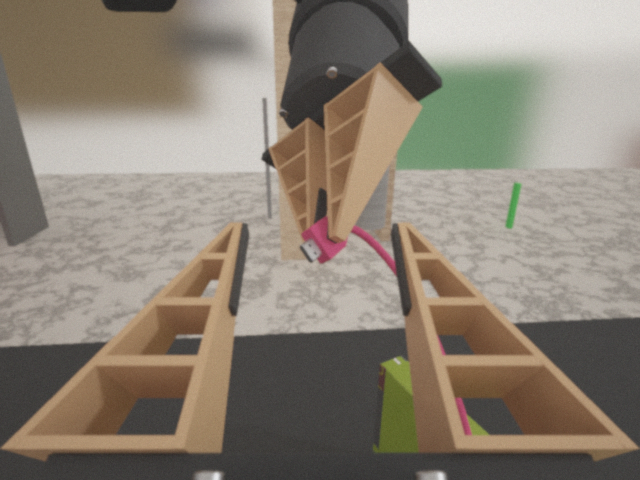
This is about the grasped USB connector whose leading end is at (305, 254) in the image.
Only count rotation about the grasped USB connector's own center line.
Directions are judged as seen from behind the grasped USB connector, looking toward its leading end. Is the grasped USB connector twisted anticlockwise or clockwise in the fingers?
clockwise

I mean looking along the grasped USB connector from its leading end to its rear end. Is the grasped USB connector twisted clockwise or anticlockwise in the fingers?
anticlockwise

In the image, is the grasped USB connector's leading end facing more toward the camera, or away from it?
toward

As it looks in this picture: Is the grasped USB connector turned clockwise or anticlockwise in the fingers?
anticlockwise
